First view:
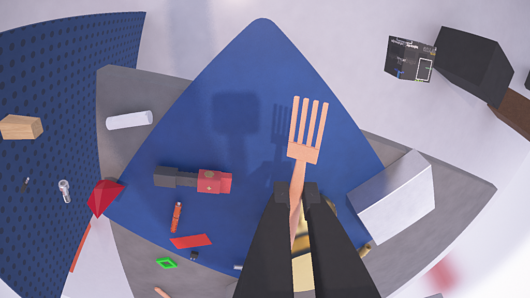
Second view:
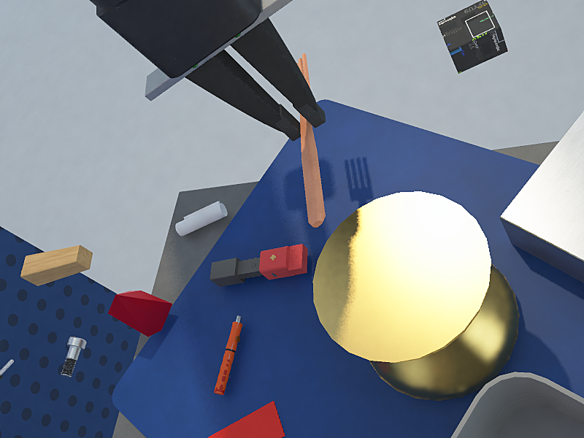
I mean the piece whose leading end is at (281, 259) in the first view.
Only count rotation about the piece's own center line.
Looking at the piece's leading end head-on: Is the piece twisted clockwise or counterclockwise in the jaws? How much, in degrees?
22° counterclockwise
